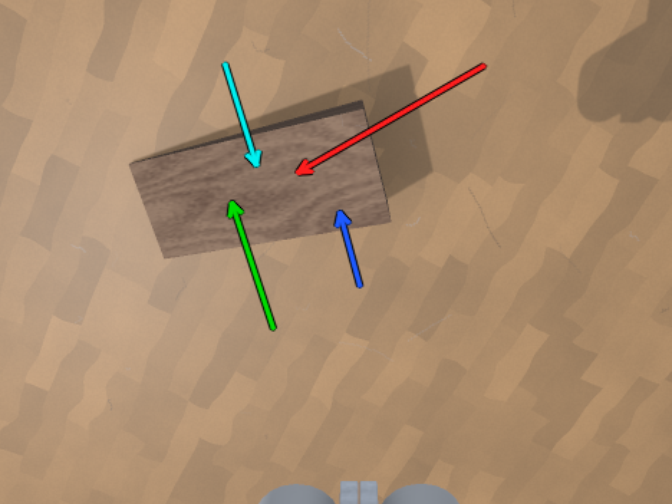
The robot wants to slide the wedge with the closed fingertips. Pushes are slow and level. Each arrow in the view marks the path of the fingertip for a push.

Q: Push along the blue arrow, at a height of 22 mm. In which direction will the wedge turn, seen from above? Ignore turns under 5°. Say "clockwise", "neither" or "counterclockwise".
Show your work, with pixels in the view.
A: The push goes from (359, 285) to (339, 212).
In the view, it goes mostly up.
The center of mass is at (289, 178). Projected to the push's height, it's at (285, 185).
The push's line passes right of the center of mass.
Pushing up, right of the center of mass, turns it counterclockwise.
Answer: counterclockwise
